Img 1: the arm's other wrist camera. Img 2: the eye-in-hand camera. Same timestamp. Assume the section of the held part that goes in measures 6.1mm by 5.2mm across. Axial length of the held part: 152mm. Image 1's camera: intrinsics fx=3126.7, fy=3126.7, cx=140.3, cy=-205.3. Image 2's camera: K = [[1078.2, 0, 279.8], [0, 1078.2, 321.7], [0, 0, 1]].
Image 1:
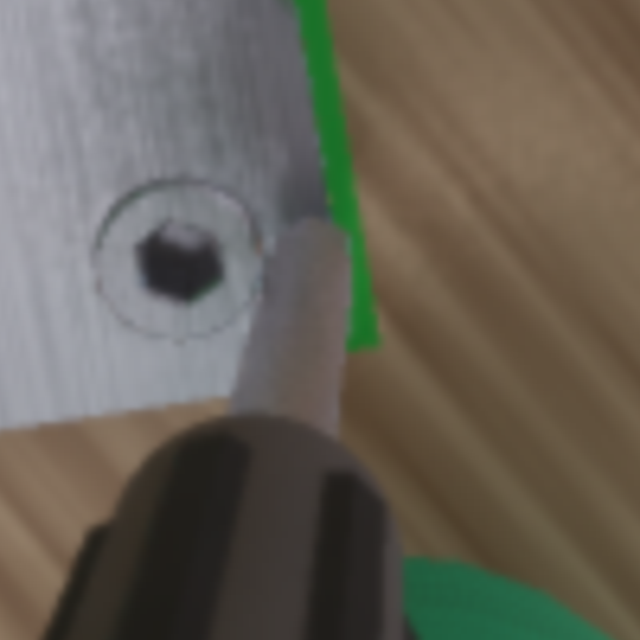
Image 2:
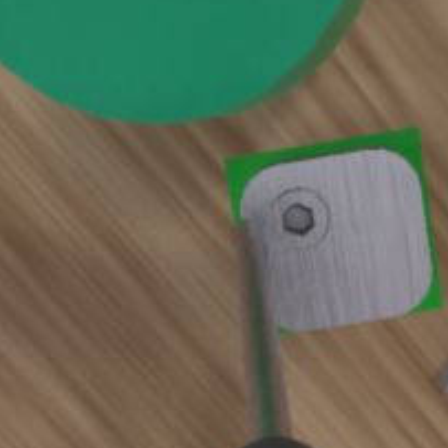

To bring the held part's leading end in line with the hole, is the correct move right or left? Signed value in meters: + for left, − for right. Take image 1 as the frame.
0.0099

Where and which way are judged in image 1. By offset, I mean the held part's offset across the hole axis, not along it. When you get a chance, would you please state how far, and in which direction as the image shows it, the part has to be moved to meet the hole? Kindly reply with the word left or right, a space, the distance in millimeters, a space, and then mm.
left 9.9 mm

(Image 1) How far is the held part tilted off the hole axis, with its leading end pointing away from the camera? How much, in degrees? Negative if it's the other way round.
13

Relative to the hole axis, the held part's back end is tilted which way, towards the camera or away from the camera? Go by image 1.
Towards

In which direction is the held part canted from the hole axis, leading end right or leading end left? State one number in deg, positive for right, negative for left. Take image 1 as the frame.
4

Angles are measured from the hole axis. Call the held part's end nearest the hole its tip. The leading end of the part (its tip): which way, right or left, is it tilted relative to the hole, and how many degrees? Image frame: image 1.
Right, 4°

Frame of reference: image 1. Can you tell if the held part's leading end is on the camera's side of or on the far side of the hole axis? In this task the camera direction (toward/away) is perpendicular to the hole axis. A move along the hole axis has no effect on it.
Camera's side

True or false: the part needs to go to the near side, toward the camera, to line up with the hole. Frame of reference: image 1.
False

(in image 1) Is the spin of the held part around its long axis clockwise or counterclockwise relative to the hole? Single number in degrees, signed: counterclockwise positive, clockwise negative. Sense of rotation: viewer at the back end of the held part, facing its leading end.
-3
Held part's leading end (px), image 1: [313, 254]
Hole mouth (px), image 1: [178, 264]
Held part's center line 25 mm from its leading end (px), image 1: [301, 317]
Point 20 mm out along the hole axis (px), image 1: [178, 378]
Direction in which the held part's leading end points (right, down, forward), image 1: [0.09, -0.01, 1.00]
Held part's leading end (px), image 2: [249, 231]
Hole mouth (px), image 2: [299, 220]
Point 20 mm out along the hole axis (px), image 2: [299, 235]
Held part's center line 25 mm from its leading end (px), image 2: [255, 283]
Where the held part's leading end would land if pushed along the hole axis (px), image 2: [250, 229]
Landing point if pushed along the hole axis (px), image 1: [312, 241]

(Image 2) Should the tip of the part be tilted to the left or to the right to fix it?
The tip should be tilted to the right.

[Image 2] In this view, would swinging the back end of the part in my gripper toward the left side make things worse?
No
